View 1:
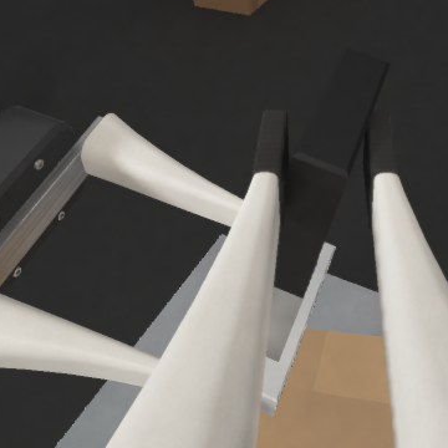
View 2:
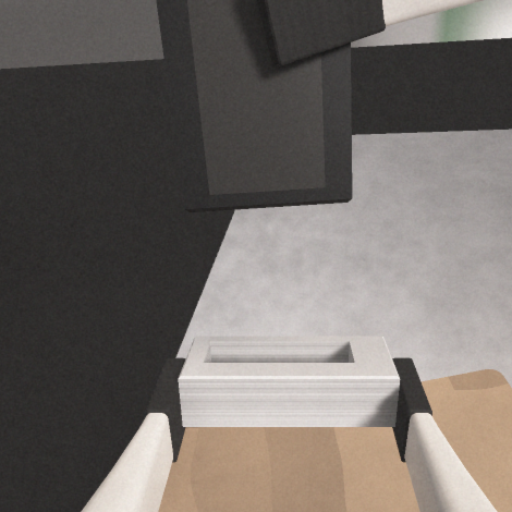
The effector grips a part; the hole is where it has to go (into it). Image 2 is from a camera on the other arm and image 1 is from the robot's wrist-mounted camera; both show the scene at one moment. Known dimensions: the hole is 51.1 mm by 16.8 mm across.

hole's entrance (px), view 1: [283, 296]
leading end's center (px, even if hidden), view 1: [304, 232]
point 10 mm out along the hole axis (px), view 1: [285, 286]
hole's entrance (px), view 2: [279, 351]
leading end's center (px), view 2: [269, 204]
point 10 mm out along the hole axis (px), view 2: [279, 325]
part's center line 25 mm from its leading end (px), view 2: [262, 118]
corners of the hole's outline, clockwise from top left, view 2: [210, 341], [349, 341], [354, 362], [203, 362]
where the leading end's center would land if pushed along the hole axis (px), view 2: [271, 349]
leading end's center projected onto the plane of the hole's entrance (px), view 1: [288, 291]
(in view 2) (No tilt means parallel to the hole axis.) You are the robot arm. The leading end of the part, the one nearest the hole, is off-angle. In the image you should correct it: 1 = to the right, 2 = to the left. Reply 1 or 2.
2
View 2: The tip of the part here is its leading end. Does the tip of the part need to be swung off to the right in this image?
No.
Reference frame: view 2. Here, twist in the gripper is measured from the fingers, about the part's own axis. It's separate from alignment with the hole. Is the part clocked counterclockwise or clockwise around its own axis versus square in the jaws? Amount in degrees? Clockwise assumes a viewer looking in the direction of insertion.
17° clockwise
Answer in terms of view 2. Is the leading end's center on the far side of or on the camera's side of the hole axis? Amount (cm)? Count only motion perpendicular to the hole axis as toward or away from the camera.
0.15 cm to the far side
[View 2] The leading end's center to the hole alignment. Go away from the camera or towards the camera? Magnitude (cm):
0.15 cm towards
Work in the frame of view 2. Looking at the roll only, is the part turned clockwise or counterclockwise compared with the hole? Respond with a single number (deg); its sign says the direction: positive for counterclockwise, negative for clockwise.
1
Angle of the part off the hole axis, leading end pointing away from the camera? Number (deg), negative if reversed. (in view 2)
-2
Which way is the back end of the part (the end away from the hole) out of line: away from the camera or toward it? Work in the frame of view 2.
Away from the camera
